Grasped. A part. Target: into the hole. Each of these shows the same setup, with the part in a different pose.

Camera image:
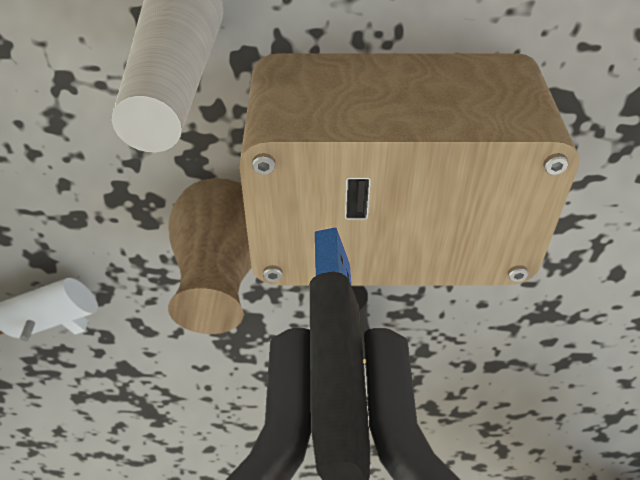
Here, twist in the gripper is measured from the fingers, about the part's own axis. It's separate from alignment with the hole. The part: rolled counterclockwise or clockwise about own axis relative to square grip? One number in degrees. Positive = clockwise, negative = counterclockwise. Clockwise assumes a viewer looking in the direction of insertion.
-15
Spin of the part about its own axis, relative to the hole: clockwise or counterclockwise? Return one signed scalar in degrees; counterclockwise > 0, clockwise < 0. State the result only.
15
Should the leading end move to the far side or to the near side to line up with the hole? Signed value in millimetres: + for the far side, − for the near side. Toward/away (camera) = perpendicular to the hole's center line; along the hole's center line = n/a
6
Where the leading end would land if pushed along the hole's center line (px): [331, 181]
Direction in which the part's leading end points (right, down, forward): [-0.02, -0.73, 0.68]

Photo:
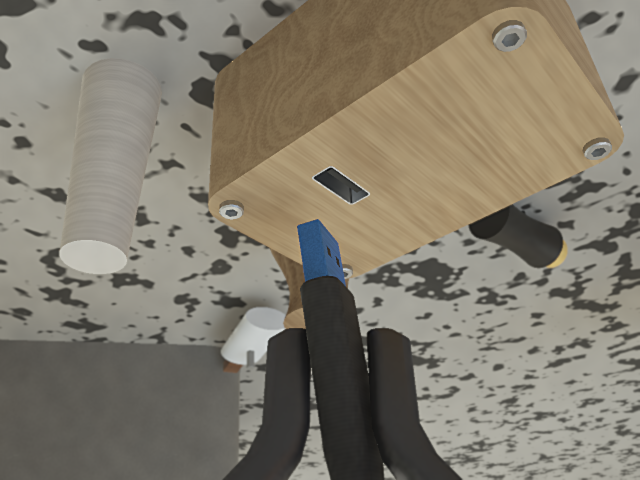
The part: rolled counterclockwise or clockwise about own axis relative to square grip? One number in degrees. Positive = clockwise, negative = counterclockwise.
-20
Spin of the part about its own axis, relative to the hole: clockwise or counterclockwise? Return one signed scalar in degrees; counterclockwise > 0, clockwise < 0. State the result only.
-21
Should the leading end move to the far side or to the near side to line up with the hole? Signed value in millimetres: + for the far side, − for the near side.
-1
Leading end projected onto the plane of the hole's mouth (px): [315, 191]
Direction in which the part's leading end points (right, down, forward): [-0.15, -0.88, 0.45]
